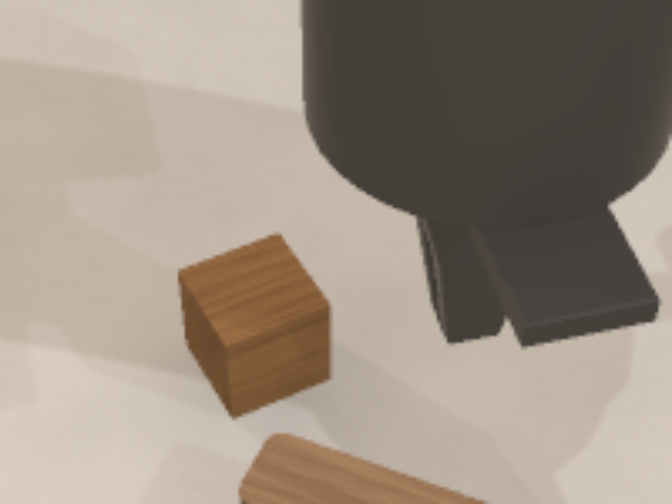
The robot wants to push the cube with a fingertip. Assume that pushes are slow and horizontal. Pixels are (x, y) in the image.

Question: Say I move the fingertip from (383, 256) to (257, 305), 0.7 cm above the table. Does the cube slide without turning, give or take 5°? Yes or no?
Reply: No

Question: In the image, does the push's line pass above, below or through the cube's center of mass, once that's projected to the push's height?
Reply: Above it

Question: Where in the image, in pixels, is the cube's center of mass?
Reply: (255, 325)

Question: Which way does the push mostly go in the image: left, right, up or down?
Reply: left
